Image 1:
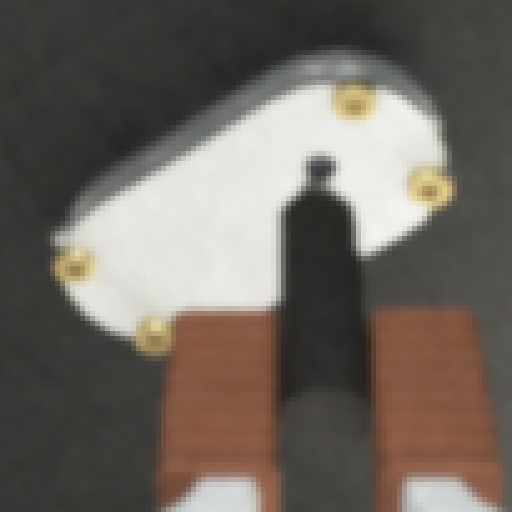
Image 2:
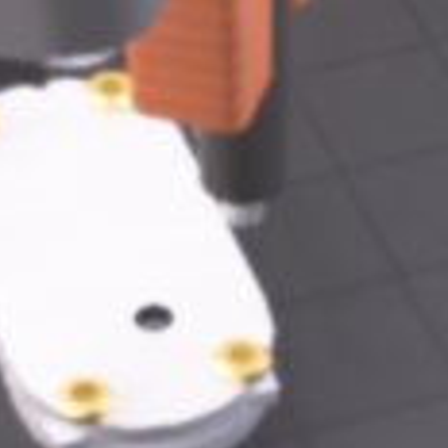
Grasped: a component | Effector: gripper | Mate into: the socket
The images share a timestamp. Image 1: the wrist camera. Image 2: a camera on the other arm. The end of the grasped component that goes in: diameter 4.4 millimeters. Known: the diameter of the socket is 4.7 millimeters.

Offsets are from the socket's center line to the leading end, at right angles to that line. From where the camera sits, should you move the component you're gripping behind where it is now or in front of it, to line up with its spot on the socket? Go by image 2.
Behind
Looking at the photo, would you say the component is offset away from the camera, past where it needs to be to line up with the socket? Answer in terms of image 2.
No
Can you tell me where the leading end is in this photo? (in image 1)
(316, 192)
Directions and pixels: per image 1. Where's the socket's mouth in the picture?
(320, 167)
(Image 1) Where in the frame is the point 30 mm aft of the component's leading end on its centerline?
(325, 395)
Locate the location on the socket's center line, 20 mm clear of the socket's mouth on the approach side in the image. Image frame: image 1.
(324, 273)
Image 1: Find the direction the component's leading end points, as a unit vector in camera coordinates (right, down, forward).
[-0.01, -0.56, 0.83]
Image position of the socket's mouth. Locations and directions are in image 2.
(153, 318)
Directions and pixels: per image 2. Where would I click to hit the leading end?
(242, 212)
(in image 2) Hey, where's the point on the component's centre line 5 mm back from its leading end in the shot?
(241, 175)
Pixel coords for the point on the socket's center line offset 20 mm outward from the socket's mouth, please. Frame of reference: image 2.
(146, 177)
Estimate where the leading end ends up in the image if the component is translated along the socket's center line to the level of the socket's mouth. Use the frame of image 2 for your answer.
(243, 329)
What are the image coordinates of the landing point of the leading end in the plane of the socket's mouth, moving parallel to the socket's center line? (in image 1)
(313, 106)
